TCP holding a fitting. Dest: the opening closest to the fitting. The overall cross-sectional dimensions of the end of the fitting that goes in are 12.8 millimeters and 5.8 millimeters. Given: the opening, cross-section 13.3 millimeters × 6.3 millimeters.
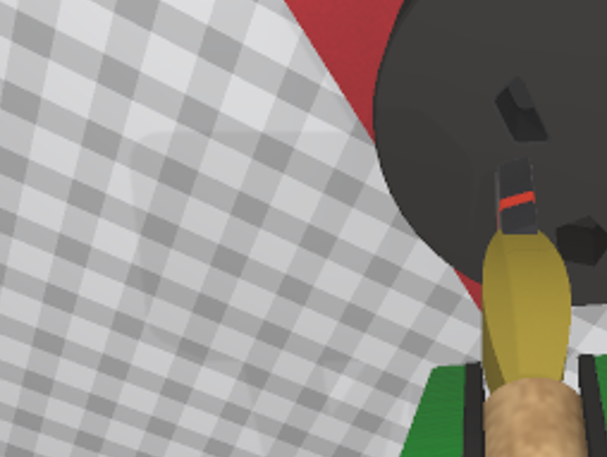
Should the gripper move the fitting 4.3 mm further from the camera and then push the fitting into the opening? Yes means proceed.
No. That move goes the wrong way. Tilt the fitting's rear end 6.6 deg to the left and 8.9 deg nearer to the camera, pivoting on its tip. Turn it 28.5 deg anticlockwise, as seen from its rear end. Move the fitting 4.3 mm nearer to the camera. Then guide it straight in.
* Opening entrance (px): x=519, y=116
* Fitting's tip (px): x=512, y=184
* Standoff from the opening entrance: 17.5 mm
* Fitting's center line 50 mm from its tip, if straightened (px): x=495, y=368
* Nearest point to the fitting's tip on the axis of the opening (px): x=515, y=162
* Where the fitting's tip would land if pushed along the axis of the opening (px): x=516, y=137
